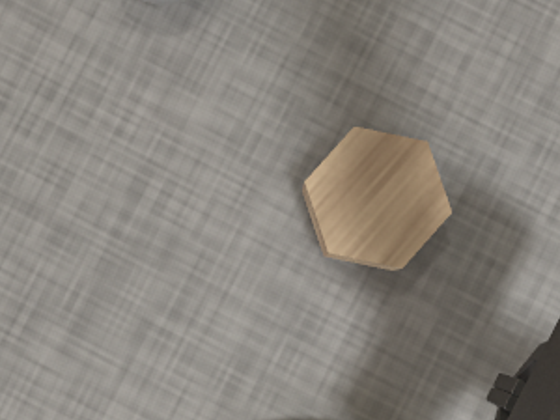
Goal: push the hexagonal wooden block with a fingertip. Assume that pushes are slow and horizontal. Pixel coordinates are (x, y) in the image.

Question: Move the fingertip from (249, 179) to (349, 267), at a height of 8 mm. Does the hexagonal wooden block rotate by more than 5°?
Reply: Yes.
